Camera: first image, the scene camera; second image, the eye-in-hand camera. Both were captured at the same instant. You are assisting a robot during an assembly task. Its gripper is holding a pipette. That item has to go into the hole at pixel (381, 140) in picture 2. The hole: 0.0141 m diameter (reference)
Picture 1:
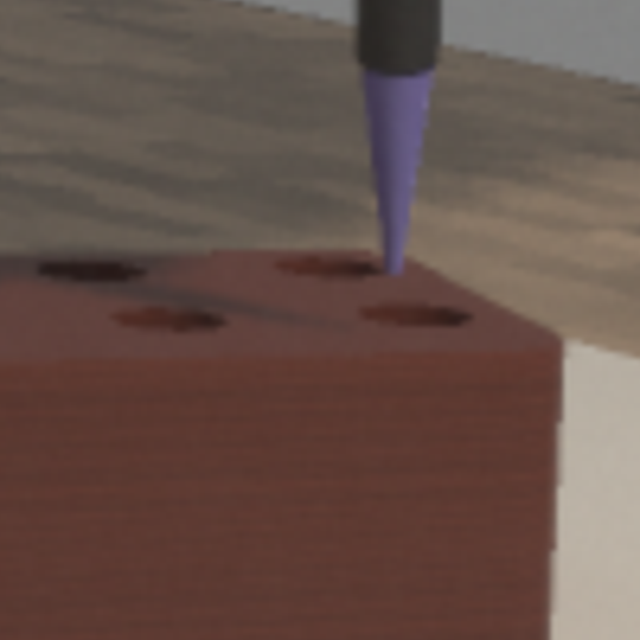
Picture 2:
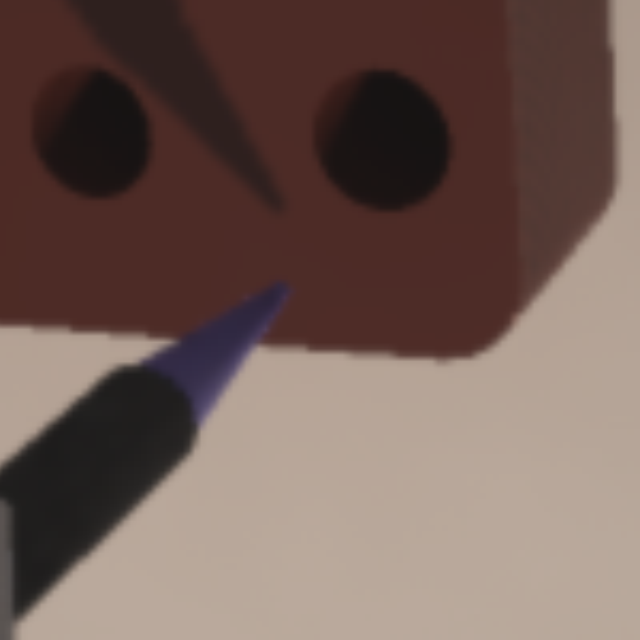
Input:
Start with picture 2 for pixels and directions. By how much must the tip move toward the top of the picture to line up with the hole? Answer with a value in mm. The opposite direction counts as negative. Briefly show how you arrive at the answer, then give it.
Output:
Tip at [281, 289], hole at [381, 140]
Gap along the axis ≈ 7.7 mm
Pushed straight in, it lands at [312, 264]
Its miss has a component of 135.5 px toward the bottom of the picture
Scale that way ≈ 9.71 px/mm
Offset = 135.5 / 9.71 = 14.0 mm
=> 14.0
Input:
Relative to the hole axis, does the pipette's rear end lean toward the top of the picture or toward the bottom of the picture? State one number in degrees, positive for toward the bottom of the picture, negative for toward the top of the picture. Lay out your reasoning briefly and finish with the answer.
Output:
Tip at [281, 289]
30 mm back along its center line: [124, 437]
If it were straight, that would be at [141, 406]
The difference has a component of 35.5 px toward the bottom of the picture
At about 10.67 px/mm, that's 35.5 / 10.67 = 3.3 mm
Its rear end leans asin(3.3 / 30) = 6° that way, so its tip points toward the top of the picture
=> 6
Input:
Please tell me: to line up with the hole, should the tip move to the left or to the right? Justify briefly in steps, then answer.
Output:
Tip at [281, 289], hole at [381, 140]
Gap along the axis ≈ 7.7 mm
Pushed straight in, it lands at [312, 264]
Its miss has a component of 60.9 px to the left
Scale that way ≈ 9.7 px/mm
Offset = 60.9 / 9.7 = 6.3 mm
=> right
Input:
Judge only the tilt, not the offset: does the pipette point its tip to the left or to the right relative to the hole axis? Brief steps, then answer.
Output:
Tip at [281, 289]
30 mm back along its center line: [124, 437]
If it were straight, that would be at [141, 406]
The difference has a component of 17.5 px to the left
At about 10.91 px/mm, that's 17.5 / 10.91 = 1.6 mm
Its rear end leans asin(1.6 / 30) = 3° that way, so its tip points to the right
=> right
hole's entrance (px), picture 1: [415, 315]
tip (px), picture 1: [392, 273]
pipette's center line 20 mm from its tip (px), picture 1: [396, 110]
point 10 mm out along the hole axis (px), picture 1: [419, 234]
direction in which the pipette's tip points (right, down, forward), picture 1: [-0.01, 0.99, 0.17]
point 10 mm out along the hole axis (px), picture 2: [343, 169]
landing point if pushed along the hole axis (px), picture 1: [389, 337]
